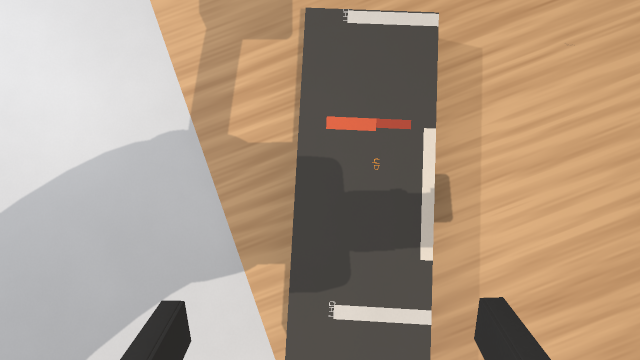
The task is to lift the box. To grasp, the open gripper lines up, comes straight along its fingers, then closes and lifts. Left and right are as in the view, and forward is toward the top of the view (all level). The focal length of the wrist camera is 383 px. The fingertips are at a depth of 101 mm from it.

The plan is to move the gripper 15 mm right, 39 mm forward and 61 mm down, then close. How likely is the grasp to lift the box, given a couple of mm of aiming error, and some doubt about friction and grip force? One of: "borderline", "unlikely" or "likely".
likely

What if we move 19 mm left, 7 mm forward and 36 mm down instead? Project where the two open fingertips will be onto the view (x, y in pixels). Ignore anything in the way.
[172, 274] and [383, 272]

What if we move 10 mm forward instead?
[189, 280] and [474, 277]

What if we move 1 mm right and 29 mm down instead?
[222, 297] and [446, 295]

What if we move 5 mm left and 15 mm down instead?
[188, 307] and [439, 305]

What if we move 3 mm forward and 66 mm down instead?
[243, 272] and [417, 270]

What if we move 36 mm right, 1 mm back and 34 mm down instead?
[324, 299] and [542, 297]
